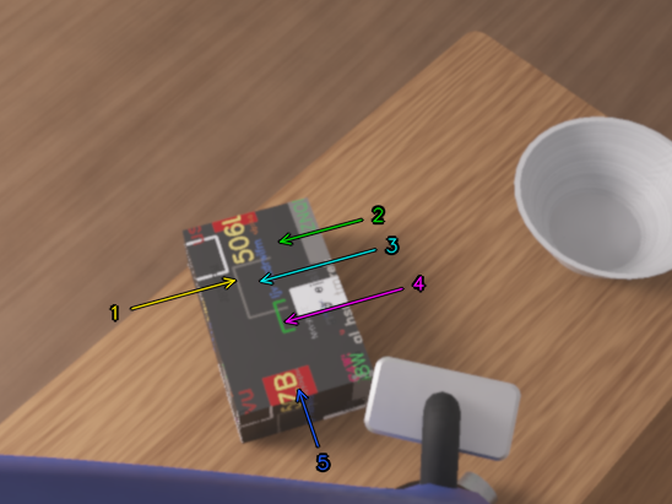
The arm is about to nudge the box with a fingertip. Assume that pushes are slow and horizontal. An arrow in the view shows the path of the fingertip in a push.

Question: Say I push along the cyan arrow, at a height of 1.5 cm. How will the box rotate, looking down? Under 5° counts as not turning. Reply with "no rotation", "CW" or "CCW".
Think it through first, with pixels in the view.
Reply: The push goes from (375, 249) to (261, 281).
In the view, it goes mostly left.
The center of mass is at (275, 317). Projected to the push's height, it's at (276, 322).
The push's line passes above the center of mass.
Pushing left, above the center of mass, turns it counterclockwise.
Answer: CCW
